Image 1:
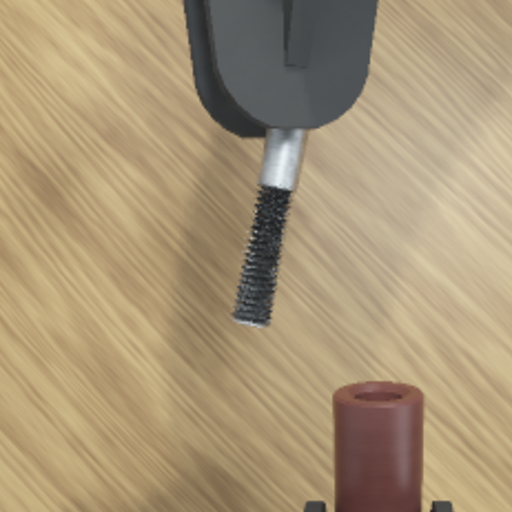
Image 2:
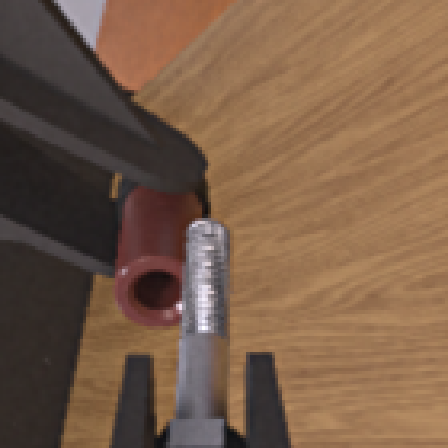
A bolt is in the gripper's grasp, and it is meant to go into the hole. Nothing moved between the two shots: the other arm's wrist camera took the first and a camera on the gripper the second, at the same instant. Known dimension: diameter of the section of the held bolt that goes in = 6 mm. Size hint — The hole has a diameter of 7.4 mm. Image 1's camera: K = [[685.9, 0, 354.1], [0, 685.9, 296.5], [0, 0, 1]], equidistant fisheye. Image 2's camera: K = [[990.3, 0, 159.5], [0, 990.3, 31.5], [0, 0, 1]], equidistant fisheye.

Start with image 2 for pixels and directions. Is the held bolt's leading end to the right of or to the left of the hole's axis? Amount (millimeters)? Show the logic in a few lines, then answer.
Tip at (209, 234), hole at (158, 294)
Gap along the axis ≈ 10.2 mm
Pushed straight in, it lands at (208, 196)
Its miss has a component of 48.6 px to the right
Scale that way ≈ 7.06 px/mm
Offset = 48.6 / 7.06 = 6.9 mm
So: right, 6.9 mm
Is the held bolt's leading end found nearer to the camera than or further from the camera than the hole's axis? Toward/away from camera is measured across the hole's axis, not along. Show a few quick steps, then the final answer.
Image 2: tip at (209, 234), hole at (158, 294)
Image 1: tip at (250, 323), hole at (378, 392)
Let g be the gap along the axis, d the offset away from image 2's camera, and s the offset to the right in image 2
s ≈ 6.9 mm
In image 2 it looks -8.0 mm out along the axis: 0.57 g + 0.82 d - 0.03 s = -8.0
In image 1 it looks 9.6 mm out along the axis: 0.96 g + 0.11 d + 0.24 s = 9.6
Solving: g = 10.2 mm, d = -16.6 mm
So: nearer
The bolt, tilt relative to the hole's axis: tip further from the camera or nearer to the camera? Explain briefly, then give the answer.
If it were straight, the bolt would be seen about 31° from end-on
It's seen about 43° from end-on
Its back end leans 43 - 31 = 12° further from the camera, so its tip points nearer to the camera
So: nearer
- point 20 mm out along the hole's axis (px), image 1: (377, 251)
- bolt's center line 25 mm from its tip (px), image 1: (284, 147)
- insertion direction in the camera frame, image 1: [0.01, 0.99, 0.13]
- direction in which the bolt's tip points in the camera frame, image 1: [-0.20, 0.98, 0.09]
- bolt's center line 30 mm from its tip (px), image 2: (201, 423)
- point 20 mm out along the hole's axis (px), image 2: (154, 381)
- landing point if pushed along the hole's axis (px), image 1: (253, 392)
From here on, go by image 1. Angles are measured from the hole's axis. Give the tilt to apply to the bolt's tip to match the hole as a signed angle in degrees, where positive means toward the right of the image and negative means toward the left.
+12°
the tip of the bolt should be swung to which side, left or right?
right
